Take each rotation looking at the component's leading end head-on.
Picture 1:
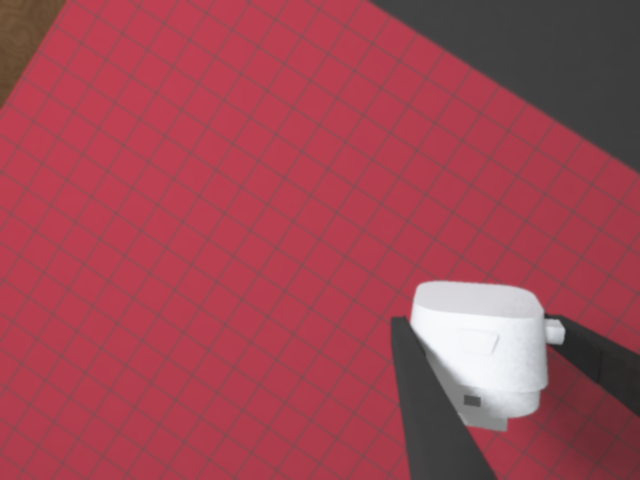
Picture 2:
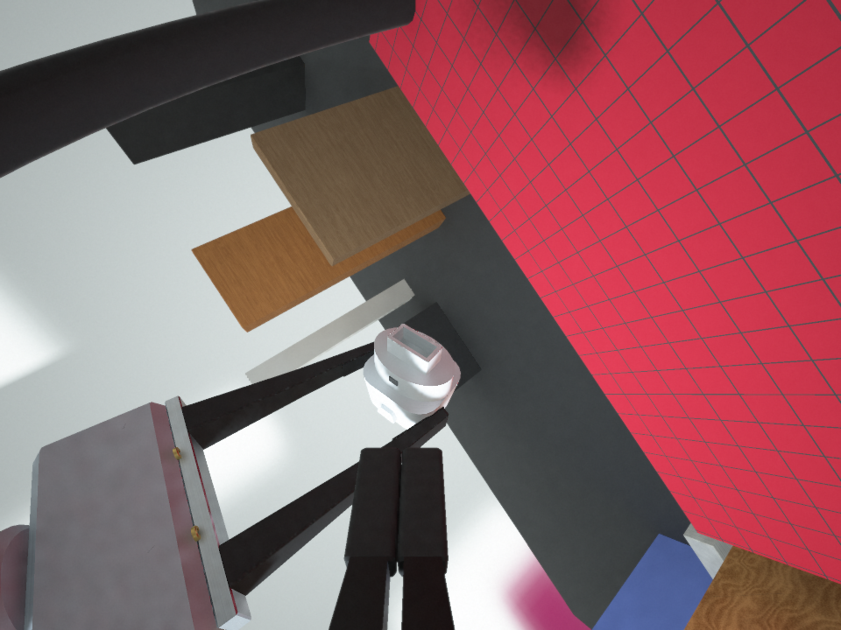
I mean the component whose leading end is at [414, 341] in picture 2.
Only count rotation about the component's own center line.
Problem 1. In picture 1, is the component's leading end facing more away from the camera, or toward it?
Away
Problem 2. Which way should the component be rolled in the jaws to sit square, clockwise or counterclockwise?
Clockwise
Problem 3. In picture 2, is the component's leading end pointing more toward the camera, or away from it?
Toward
